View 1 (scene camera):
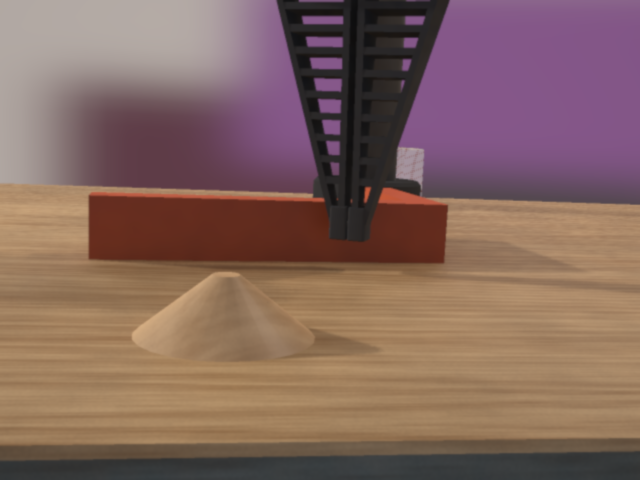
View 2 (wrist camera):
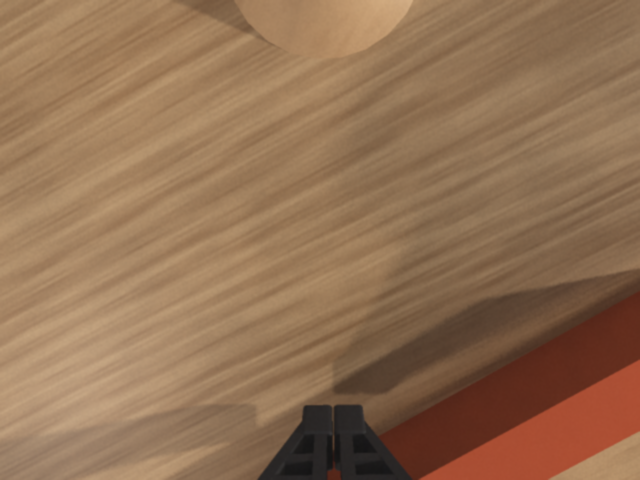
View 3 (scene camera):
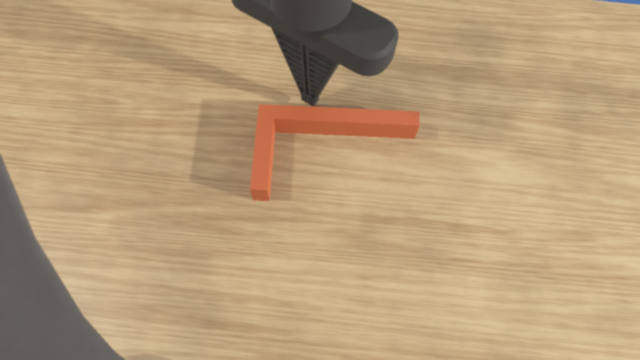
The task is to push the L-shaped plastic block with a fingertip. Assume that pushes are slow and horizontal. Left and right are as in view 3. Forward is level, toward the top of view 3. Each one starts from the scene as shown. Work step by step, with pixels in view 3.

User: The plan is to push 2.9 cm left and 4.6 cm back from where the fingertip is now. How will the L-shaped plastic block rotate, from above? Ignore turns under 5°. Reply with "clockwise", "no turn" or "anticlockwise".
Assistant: Center of mass: (314, 133)
Path: (309, 100) to (280, 138)
Looking along the push, its line passes 2.6 cm right of the center of mass.
Pushing on the right turns it counterclockwise.
Answer: anticlockwise

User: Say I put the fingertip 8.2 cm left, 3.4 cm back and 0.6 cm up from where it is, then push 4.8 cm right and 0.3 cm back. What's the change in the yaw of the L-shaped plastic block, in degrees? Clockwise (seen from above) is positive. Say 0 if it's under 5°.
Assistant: Center of mass: (314, 133)
Path: (226, 124) to (275, 127)
The line of the push goes through the center of mass.
That leaves almost no lever to turn it.
Answer: 0

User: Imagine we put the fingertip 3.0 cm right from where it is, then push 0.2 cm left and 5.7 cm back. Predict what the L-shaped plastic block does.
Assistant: Center of mass: (314, 133)
Path: (338, 100) to (337, 149)
Looking along the push, its line passes 2.3 cm left of the center of mass.
Pushing on the left turns it clockwise.
Answer: It slides, and turns clockwise by about 30° (seen from above).

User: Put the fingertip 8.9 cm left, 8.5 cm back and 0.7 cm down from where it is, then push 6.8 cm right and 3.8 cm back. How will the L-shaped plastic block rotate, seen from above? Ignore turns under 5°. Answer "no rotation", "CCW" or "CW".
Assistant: Center of mass: (314, 133)
Path: (217, 176) to (286, 213)
Looking along the push, its line passes 8.5 cm right of the center of mass.
Pushing on the right turns it counterclockwise.
Answer: CCW

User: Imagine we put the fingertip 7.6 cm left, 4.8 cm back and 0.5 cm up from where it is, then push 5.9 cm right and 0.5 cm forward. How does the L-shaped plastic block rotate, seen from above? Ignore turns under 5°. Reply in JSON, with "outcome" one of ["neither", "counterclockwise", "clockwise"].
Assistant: Center of mass: (314, 133)
Path: (232, 137) to (292, 133)
Looking along the push, its line passes 0.1 cm right of the center of mass.
That leaves almost no lever to turn it.
Answer: {"outcome": "neither"}
